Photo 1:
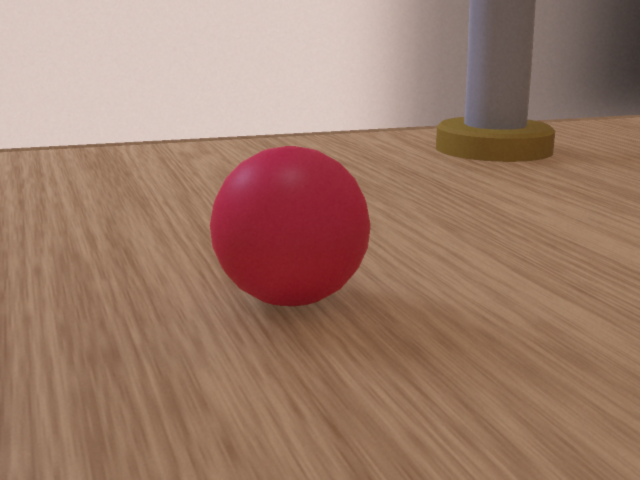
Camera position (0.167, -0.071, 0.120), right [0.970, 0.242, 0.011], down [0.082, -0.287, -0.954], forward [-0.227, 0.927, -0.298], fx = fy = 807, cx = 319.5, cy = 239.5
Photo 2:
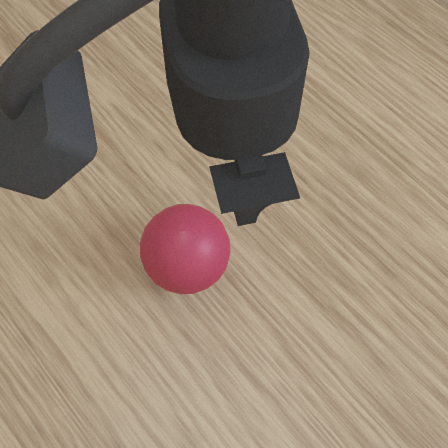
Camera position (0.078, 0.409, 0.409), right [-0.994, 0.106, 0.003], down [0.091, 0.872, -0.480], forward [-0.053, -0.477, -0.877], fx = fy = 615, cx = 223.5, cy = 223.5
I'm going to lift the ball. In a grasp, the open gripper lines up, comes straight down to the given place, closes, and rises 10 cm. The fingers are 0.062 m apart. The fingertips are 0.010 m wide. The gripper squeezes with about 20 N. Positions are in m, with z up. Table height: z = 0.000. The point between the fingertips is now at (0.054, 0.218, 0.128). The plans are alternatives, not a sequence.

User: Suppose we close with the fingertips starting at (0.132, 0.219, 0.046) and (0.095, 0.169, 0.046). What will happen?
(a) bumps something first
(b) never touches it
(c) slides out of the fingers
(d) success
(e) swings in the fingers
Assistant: b

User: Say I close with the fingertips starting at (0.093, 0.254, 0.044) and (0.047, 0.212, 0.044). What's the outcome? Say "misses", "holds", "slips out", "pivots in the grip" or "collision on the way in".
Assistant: slips out
